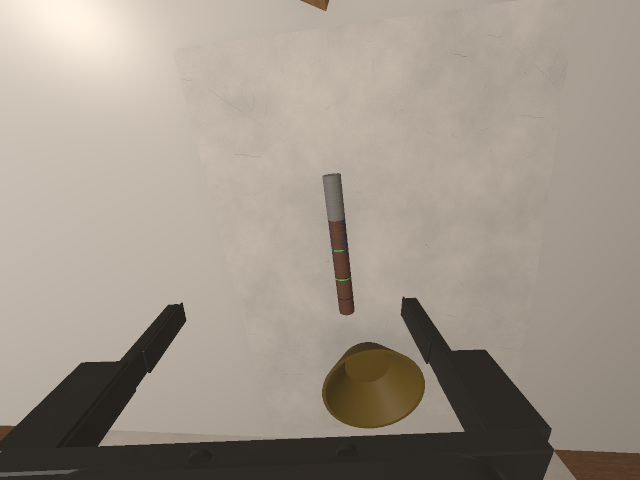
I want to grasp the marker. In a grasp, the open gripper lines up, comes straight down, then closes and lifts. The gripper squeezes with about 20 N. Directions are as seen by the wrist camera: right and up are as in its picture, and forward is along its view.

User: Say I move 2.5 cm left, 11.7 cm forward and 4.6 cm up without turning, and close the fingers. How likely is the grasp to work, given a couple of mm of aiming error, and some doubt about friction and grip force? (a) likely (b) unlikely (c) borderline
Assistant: b

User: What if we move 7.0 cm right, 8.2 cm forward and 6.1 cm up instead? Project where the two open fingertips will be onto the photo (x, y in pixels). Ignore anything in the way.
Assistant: (322, 208) and (458, 206)

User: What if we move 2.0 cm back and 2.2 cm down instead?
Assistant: (162, 373) and (414, 365)
